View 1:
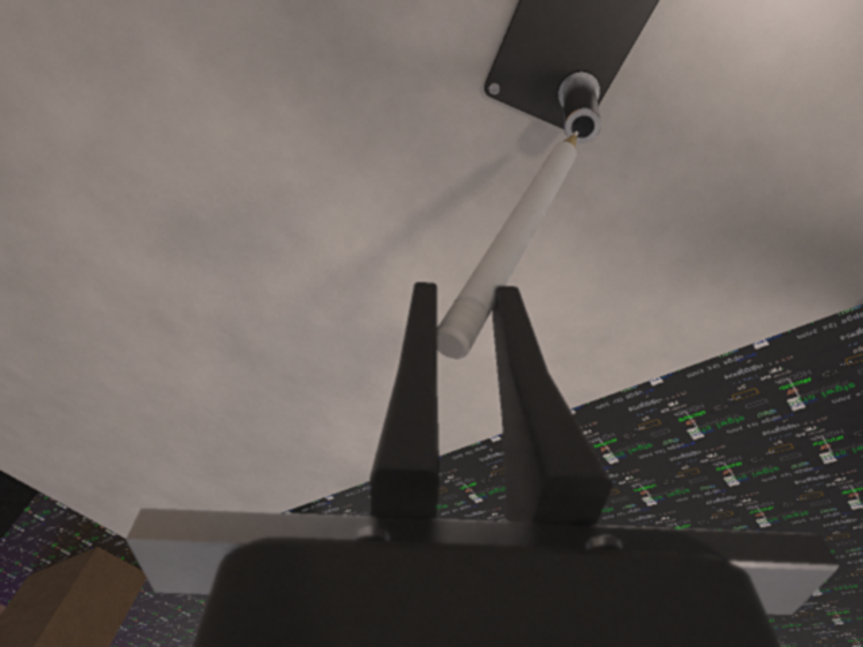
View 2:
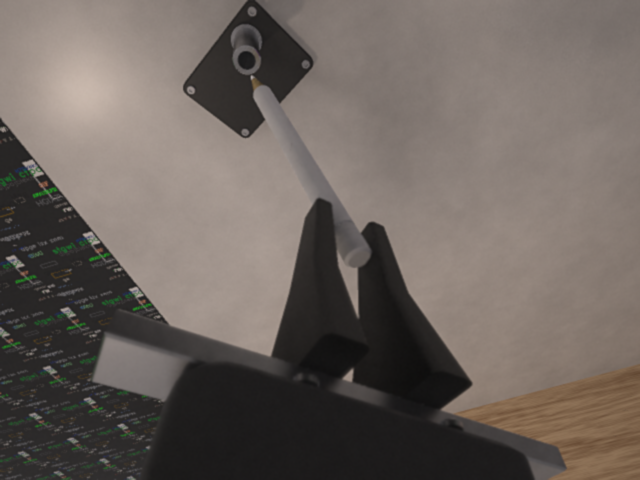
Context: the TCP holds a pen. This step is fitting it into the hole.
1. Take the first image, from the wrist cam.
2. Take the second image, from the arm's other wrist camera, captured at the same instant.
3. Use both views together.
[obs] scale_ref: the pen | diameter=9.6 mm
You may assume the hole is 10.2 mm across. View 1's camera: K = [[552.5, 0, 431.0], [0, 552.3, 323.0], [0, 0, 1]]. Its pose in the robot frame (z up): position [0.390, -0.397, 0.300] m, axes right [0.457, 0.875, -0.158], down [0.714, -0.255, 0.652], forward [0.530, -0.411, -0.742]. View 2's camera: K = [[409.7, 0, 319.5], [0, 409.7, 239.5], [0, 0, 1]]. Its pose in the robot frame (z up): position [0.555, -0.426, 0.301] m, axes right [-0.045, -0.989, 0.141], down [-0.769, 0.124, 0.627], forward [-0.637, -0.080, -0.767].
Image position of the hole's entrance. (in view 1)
[582, 126]
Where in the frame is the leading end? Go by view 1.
[576, 132]
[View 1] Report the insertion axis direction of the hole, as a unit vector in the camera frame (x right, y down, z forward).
[0.16, -0.65, 0.74]
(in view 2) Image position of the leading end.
[251, 76]
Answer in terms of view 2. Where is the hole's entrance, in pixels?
[246, 60]
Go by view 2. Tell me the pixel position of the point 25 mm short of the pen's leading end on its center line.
[263, 96]
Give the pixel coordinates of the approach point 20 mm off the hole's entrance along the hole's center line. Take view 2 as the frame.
[246, 71]
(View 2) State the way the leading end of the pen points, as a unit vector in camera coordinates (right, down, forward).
[-0.35, -0.68, 0.65]
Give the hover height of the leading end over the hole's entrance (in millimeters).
14.3
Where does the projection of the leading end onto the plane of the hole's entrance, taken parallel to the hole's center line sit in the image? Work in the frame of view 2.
[251, 68]
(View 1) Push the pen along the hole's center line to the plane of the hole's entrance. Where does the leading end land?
[575, 119]
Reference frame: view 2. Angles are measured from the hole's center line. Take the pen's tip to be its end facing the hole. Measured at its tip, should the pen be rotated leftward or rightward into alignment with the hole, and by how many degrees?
Rightward, 13°
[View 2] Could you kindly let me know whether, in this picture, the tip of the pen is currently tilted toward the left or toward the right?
The tip is tilted toward the left.
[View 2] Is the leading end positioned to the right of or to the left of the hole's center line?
right
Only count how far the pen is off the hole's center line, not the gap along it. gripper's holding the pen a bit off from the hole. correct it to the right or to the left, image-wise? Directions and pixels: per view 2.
to the left
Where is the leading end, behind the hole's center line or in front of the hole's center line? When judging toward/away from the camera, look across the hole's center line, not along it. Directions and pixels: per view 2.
behind
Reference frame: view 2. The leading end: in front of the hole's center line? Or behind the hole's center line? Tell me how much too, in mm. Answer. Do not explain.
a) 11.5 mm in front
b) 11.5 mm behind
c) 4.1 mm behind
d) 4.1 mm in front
c
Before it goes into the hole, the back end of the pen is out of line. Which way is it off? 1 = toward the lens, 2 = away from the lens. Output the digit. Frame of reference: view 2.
2
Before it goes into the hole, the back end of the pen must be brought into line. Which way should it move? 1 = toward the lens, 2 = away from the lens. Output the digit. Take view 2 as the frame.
1
